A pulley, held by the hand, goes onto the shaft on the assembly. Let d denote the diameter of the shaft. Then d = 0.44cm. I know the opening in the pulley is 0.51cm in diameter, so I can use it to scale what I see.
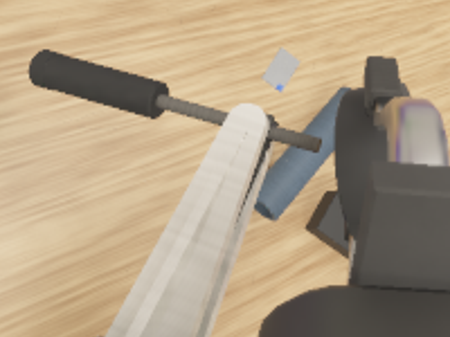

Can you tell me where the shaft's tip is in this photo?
(319, 145)
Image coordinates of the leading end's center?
(357, 167)
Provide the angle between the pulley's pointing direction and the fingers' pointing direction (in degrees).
81
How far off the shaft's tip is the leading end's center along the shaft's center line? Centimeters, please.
1.23 cm
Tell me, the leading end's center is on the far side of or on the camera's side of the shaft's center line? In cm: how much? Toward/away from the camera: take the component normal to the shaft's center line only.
Unclear from this view: somewhere between 0.60 cm to the camera's side and 0.80 cm to the far side. A closer look or another angle would help.
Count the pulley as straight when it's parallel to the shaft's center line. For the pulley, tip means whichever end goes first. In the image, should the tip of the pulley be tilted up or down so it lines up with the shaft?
up
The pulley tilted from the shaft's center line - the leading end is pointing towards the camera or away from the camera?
Away
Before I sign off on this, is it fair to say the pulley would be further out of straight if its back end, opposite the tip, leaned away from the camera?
No
